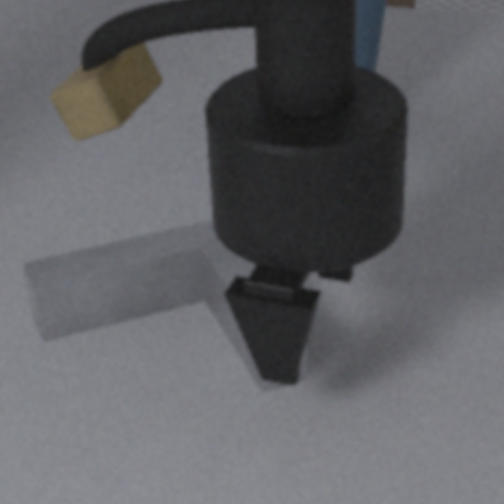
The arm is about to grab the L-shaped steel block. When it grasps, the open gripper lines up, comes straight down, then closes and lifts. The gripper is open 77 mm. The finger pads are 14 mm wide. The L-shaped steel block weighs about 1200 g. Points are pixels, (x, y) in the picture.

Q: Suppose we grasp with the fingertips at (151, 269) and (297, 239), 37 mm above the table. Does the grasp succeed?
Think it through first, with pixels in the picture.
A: Way in: clear.
Between the pads: nothing. They close 3 mm short of it.
Answer: No
